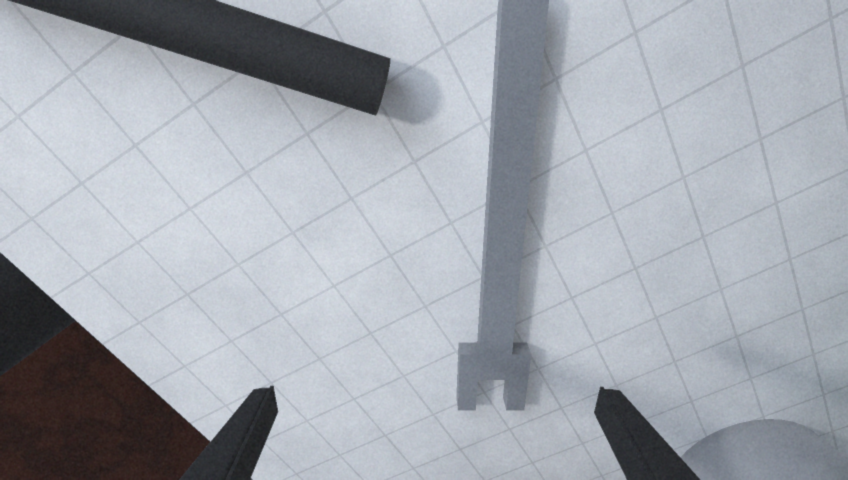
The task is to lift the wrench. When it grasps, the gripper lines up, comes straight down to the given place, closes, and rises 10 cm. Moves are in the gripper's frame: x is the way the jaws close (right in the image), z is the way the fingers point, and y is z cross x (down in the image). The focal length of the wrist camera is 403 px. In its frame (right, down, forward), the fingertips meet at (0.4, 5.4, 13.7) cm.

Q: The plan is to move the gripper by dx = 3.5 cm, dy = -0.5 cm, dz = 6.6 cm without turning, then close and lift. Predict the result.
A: The fingers miss it, and close on air.

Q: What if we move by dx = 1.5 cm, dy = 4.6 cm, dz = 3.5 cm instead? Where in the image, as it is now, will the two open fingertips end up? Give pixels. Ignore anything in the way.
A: (348, 416) and (582, 417)

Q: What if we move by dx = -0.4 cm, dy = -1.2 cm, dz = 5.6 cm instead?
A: (304, 285) and (543, 287)

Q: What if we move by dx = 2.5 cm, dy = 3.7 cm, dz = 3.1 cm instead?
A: (368, 408) and (610, 409)
